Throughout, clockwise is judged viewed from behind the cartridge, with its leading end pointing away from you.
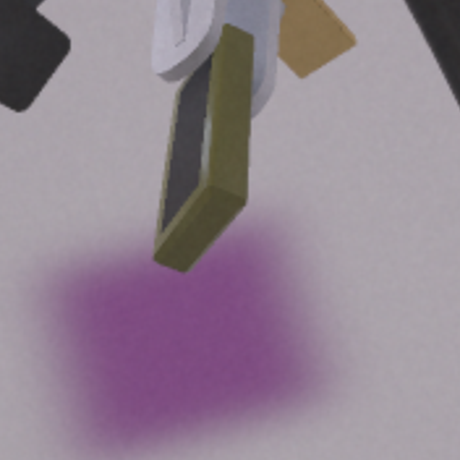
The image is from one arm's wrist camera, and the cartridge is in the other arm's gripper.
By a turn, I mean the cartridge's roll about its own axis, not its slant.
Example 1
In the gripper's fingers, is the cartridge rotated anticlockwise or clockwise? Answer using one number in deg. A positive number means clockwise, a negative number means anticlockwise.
20
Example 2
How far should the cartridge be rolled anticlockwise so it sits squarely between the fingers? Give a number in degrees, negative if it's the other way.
20
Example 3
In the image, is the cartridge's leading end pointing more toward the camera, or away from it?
Toward
